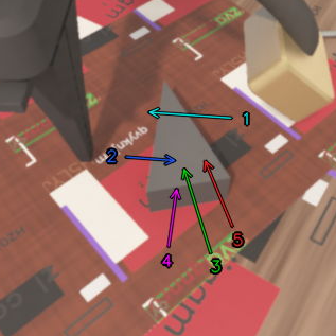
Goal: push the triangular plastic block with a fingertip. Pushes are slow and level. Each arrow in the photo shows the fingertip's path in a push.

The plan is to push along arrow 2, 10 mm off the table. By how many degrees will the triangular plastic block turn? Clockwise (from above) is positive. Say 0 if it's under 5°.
0
